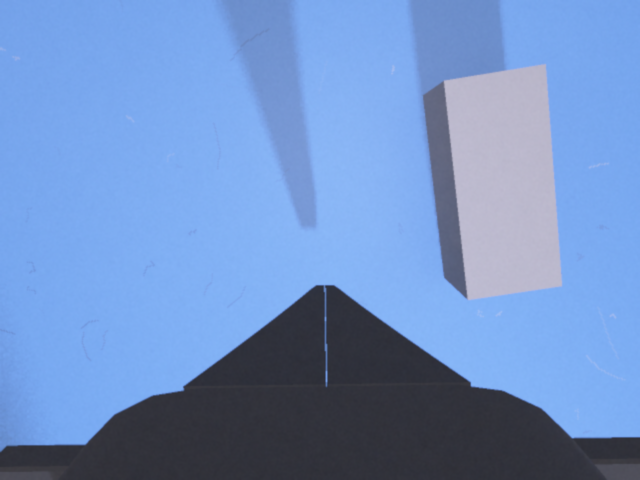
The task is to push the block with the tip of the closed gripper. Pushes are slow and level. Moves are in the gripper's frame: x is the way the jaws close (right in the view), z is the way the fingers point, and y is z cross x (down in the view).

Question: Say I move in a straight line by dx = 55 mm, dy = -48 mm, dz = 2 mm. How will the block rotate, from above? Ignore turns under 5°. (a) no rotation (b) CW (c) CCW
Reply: b
